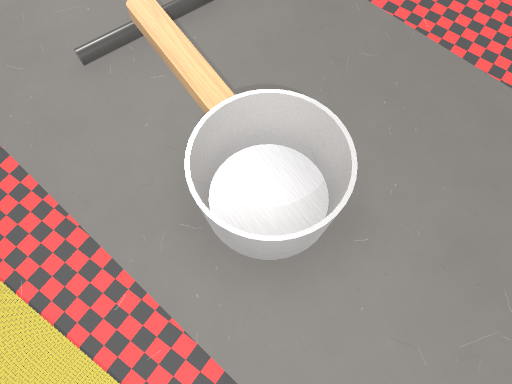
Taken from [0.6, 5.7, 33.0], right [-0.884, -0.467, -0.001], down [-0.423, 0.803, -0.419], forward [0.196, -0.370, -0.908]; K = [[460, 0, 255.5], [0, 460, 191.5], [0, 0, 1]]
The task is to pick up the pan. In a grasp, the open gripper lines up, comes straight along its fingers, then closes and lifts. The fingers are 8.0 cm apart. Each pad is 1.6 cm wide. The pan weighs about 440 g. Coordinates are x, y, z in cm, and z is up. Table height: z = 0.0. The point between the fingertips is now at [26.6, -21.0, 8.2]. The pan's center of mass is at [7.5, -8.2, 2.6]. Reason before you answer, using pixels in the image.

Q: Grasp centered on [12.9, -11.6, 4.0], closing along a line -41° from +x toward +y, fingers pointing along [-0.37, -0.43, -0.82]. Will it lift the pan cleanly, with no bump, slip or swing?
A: Open fingertips: [203, 61] and [238, 142]
Their height above the table: 4.0 cm
Way in: a finger hits the pan at [172, 52].
Answer: No
